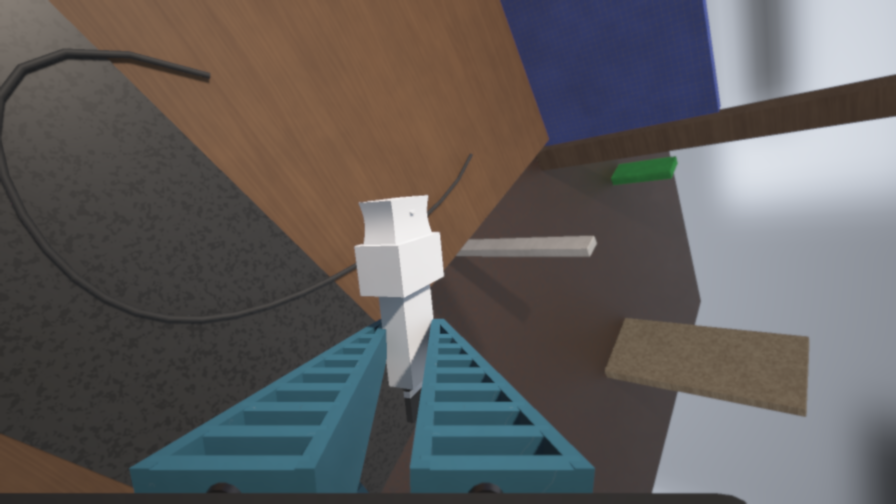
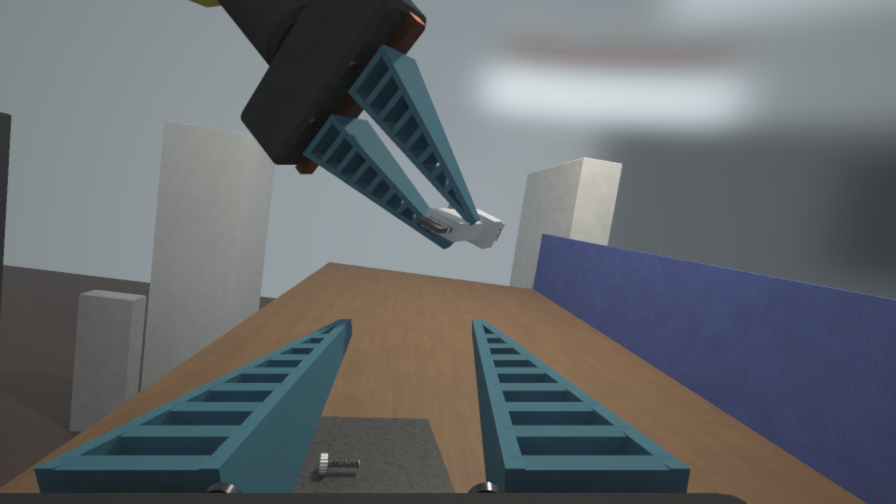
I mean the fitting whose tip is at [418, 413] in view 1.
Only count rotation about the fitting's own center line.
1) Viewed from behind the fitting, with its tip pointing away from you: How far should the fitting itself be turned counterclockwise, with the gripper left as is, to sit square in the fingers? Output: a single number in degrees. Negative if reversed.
+25

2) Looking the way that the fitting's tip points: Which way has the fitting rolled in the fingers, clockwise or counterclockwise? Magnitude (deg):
clockwise, 25°

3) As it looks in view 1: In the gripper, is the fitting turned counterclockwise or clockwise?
clockwise
